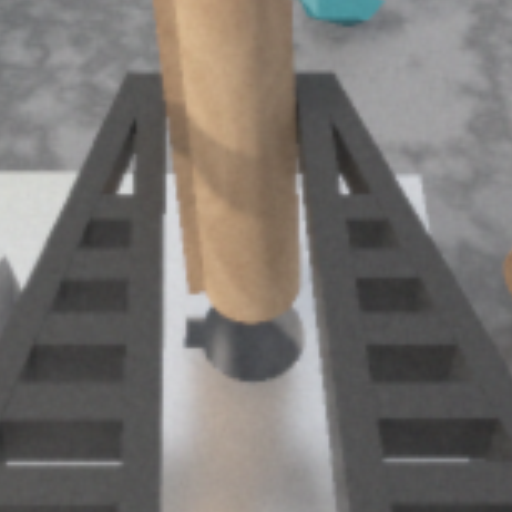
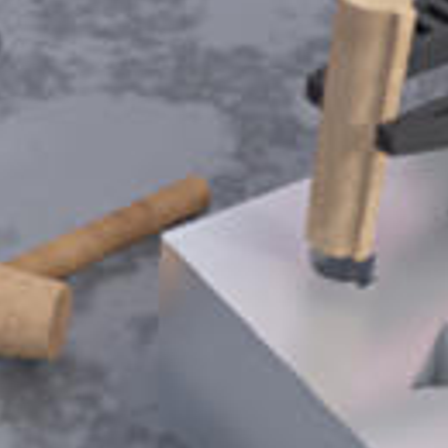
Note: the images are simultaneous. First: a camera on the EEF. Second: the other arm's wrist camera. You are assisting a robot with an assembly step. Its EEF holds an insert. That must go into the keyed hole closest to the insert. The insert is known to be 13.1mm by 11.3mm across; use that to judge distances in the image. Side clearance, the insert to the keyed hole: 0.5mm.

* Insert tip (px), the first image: [252, 279]
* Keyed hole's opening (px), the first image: [252, 333]
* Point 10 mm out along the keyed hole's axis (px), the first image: [252, 278]
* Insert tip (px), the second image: [336, 234]
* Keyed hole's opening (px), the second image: [341, 259]
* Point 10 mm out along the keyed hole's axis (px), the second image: [347, 216]
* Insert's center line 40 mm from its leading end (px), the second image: [366, 45]
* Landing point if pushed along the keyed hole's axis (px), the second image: [332, 263]
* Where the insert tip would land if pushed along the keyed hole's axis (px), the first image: [252, 316]

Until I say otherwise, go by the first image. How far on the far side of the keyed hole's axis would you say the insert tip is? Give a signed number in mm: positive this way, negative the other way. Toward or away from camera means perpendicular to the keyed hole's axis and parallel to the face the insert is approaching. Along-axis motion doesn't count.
2.2

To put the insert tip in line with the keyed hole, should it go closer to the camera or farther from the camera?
Closer

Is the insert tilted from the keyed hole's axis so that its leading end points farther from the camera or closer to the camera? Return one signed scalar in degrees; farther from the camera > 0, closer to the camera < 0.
-1

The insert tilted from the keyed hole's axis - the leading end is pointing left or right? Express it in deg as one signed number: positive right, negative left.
3

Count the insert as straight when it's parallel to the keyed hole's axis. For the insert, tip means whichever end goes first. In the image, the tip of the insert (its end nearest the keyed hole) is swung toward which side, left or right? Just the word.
right
